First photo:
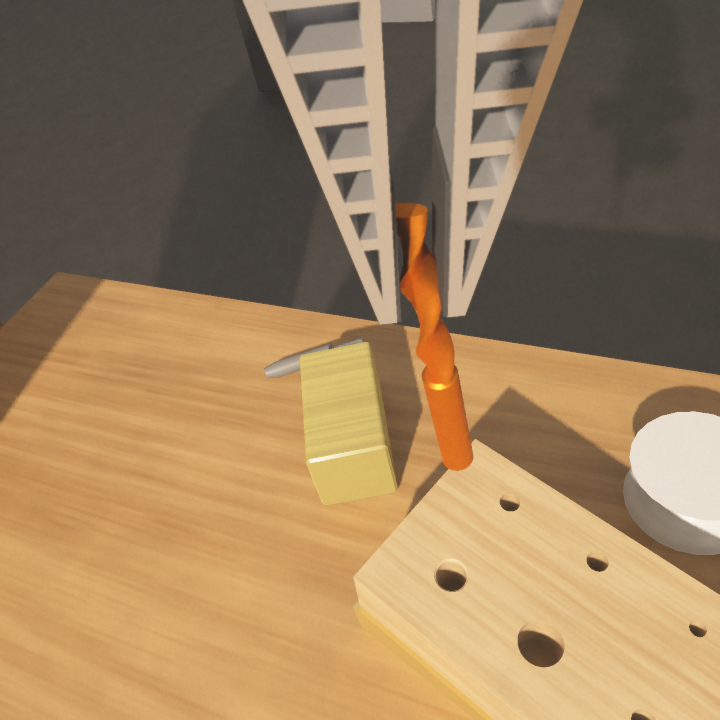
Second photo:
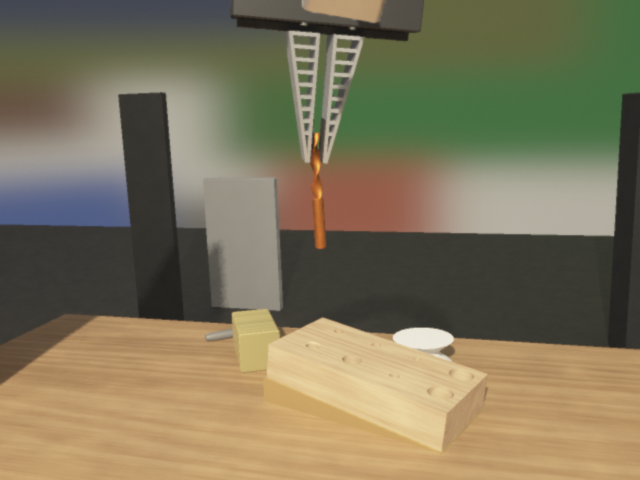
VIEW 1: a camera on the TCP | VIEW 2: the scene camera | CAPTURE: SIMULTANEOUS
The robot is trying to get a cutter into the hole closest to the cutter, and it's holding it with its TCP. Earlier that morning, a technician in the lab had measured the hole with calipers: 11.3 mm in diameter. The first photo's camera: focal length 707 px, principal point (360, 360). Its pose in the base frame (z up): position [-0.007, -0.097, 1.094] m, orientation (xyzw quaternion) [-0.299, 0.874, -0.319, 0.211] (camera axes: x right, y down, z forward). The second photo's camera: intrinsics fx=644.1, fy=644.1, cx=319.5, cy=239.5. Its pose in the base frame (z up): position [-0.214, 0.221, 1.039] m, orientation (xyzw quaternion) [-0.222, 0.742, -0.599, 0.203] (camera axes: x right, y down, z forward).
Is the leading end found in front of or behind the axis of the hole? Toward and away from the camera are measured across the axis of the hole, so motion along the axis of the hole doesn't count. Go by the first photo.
In front

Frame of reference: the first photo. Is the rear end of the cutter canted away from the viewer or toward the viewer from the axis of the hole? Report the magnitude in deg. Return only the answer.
Toward, 2°

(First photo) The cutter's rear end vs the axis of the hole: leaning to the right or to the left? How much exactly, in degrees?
Left, 8°

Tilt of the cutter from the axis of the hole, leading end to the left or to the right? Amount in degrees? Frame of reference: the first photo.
Right, 8°
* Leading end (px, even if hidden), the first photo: (458, 458)
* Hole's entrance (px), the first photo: (451, 575)
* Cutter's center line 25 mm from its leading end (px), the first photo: (447, 408)
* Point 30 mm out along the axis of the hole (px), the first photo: (453, 540)
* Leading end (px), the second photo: (320, 247)
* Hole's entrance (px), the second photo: (312, 345)
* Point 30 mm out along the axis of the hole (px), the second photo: (315, 311)
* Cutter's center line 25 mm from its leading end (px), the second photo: (318, 216)
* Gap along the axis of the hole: 84.4 mm
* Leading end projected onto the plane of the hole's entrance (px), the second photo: (313, 345)
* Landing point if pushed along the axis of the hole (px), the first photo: (451, 577)

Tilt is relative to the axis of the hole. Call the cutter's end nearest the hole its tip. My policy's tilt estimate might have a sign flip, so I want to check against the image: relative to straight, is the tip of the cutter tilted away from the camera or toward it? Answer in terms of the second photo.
The tip is tilted away from the camera.

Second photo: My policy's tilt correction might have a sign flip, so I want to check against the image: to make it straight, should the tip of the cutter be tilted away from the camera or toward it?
The tip should be tilted toward the camera.
